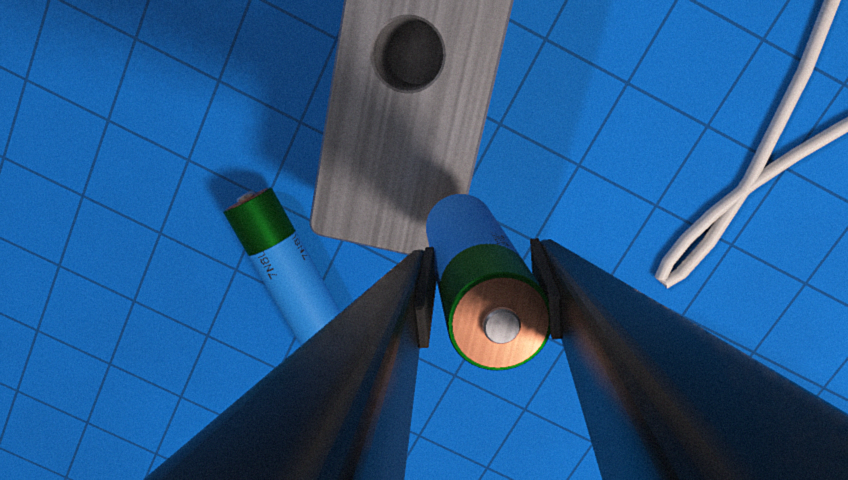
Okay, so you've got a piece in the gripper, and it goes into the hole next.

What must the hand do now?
Tilt the piece's rear end 7° to the left, pivoting on its leading end. Shift the piece 12 mm to the left and 34 mm toward the top of the picture. Then guide it straight in.
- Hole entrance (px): [407, 54]
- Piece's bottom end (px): [459, 226]
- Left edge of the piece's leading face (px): [425, 227]
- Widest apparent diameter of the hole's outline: 74 px
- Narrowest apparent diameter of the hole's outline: 70 px
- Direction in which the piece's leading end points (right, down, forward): [-0.05, -0.28, 0.96]
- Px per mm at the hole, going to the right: 4.7
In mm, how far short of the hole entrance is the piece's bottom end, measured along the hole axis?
Hard to tell from nearly end-on: probably 0 to 14 mm. A side view would help.
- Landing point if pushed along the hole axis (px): [460, 214]
